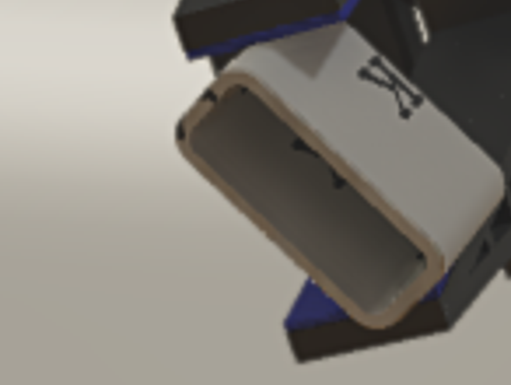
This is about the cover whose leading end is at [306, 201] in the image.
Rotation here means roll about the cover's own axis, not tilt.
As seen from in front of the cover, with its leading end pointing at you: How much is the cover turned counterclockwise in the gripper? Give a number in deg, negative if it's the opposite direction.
+32
